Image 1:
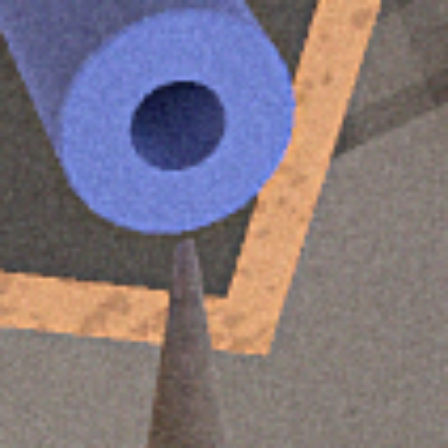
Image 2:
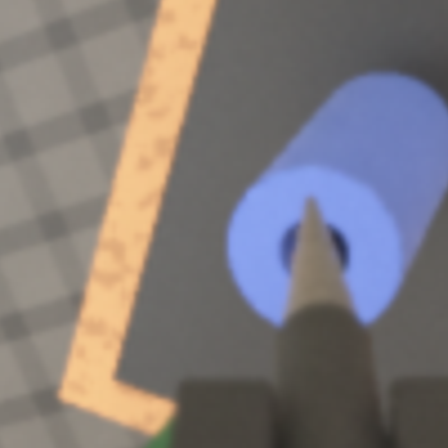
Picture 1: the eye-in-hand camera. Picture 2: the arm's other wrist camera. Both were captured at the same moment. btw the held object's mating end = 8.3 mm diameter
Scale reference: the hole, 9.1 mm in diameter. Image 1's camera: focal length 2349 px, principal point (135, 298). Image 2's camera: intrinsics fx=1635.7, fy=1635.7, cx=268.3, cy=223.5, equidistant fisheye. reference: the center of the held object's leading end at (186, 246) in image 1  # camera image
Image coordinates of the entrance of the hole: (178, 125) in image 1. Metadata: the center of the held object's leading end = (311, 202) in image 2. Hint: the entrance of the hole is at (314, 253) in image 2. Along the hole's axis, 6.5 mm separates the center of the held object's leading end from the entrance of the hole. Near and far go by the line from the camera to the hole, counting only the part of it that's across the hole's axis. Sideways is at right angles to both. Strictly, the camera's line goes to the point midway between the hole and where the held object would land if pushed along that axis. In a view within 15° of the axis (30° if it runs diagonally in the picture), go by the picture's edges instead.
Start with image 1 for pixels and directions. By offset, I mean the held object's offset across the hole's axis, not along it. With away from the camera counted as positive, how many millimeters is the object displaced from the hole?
7.7 mm
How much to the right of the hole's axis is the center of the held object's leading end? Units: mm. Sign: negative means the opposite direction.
-4.5
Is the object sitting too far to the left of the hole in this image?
Yes
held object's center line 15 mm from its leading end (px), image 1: (186, 334)
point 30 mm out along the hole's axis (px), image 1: (268, 289)
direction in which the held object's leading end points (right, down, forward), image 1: [0.01, -0.51, 0.86]
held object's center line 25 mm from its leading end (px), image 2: (317, 275)
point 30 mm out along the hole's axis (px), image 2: (254, 345)
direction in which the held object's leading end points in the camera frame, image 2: [0.00, -0.32, 0.95]
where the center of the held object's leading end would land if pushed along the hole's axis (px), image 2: (322, 186)
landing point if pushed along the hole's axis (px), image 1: (169, 213)
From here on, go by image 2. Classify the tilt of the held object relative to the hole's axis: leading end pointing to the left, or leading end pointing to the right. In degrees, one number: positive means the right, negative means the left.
-14
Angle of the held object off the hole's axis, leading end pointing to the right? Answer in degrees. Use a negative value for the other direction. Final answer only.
-14
